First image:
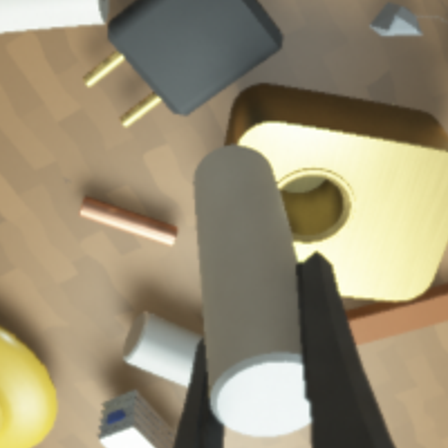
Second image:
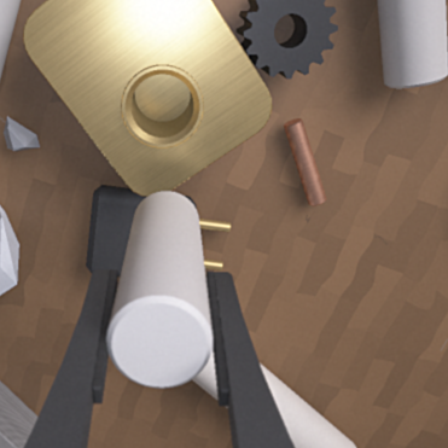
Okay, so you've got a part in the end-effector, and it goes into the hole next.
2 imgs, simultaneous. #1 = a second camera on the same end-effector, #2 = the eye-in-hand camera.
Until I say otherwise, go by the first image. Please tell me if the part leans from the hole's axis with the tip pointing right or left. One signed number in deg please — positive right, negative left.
-2.5

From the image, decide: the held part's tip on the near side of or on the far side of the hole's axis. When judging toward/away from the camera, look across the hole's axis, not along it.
Near side

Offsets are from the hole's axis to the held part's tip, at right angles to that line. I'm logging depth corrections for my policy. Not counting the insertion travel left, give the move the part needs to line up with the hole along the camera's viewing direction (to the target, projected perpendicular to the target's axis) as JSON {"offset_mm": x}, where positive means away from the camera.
{"offset_mm": 28.1}

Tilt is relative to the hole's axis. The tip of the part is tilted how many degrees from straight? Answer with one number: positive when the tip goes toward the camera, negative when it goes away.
+1.6°

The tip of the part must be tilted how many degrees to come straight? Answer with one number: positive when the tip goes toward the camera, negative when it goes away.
-1.6°

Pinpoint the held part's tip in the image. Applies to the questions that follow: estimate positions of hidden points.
[233, 179]

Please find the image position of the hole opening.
[310, 209]

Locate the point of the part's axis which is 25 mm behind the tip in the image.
[242, 230]

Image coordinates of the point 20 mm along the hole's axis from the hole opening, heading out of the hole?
[319, 244]

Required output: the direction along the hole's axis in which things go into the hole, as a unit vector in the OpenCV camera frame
[-0.05, -0.56, 0.83]

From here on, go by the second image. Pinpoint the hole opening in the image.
[162, 107]

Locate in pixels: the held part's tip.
[166, 221]

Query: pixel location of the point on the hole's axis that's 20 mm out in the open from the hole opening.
[162, 119]

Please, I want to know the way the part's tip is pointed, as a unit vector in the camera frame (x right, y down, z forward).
[0.05, -0.34, 0.94]

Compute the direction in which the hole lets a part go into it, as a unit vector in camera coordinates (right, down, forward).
[0.03, -0.38, 0.92]

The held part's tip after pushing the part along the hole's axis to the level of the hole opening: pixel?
[166, 200]

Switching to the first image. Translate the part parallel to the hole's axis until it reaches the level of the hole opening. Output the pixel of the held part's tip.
[231, 144]
